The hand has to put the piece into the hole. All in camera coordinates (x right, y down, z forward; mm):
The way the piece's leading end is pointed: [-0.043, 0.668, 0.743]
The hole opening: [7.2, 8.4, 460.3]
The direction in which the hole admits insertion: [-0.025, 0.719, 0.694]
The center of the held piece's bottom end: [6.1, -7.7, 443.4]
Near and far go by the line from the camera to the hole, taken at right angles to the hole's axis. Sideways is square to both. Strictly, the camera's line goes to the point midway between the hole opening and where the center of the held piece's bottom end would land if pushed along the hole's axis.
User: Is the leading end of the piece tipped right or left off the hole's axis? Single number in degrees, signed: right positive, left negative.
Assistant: -1.2
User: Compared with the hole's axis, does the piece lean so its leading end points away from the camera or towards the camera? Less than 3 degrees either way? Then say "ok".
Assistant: away
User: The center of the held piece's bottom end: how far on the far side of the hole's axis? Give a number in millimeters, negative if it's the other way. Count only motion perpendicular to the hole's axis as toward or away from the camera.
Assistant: -1
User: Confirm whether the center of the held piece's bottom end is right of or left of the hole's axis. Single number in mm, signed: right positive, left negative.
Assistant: -2
